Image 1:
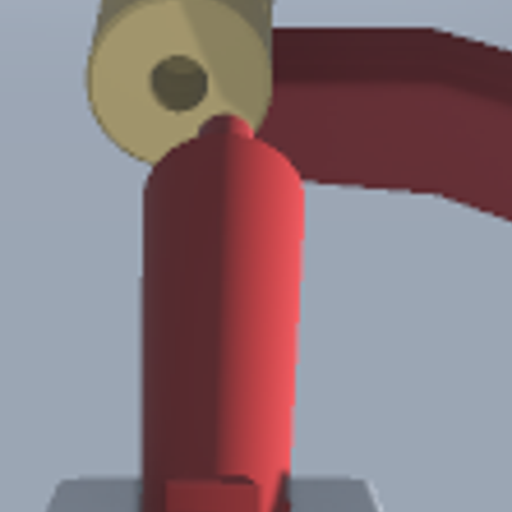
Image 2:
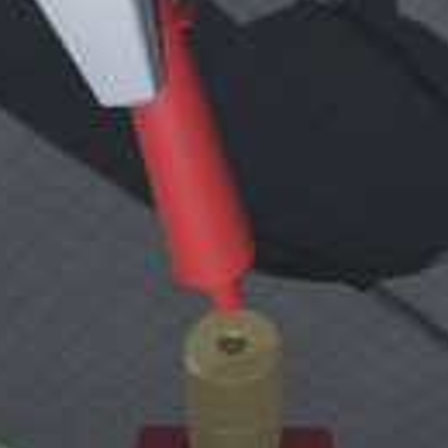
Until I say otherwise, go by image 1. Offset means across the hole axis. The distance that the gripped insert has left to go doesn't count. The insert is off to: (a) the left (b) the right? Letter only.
b
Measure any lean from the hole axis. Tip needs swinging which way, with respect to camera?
Away from the camera.
